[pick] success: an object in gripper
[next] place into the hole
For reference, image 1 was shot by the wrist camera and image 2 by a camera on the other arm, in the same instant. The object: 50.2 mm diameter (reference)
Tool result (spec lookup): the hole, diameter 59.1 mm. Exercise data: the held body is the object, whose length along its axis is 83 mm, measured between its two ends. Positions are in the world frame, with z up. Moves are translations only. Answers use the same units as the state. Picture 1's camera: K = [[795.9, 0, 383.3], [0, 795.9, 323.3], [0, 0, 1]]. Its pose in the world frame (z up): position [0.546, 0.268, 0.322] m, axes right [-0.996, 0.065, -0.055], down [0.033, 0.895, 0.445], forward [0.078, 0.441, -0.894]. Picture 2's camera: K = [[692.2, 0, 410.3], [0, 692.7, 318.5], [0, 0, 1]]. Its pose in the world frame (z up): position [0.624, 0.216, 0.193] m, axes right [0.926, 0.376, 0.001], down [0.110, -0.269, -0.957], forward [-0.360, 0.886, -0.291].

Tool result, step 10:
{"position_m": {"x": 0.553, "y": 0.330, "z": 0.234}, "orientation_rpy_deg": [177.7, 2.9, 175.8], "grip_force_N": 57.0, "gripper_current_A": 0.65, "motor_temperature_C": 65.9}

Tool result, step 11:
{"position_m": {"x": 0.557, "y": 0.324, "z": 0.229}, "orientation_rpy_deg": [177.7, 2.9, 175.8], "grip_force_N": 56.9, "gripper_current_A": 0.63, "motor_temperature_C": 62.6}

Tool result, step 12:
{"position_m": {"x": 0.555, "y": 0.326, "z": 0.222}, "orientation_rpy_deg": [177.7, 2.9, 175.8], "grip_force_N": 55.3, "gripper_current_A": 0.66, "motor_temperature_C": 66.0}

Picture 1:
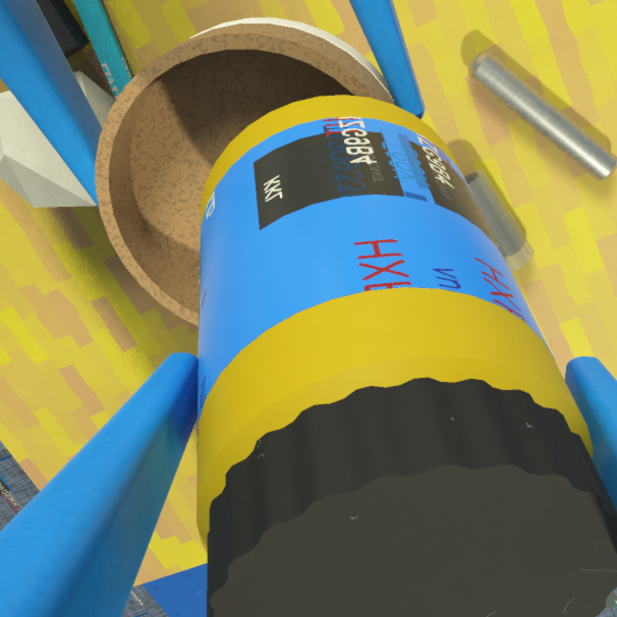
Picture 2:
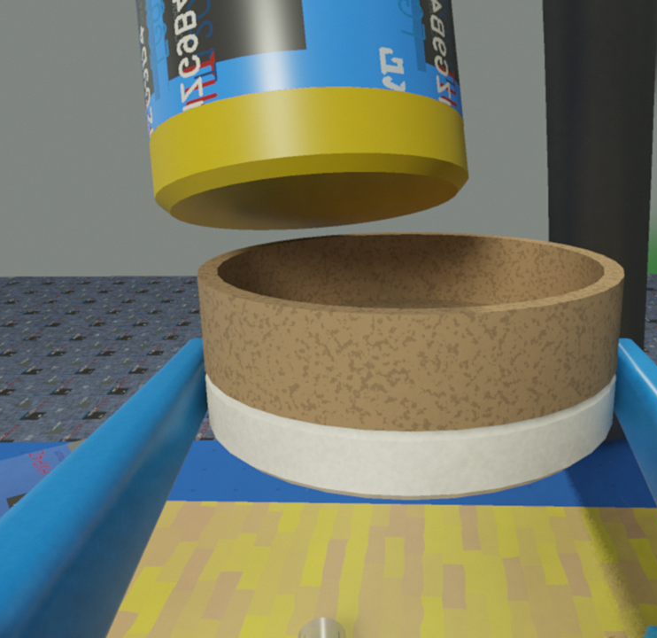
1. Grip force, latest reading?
55.3 N

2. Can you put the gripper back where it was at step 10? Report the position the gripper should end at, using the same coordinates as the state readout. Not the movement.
{"x": 0.553, "y": 0.330, "z": 0.234}
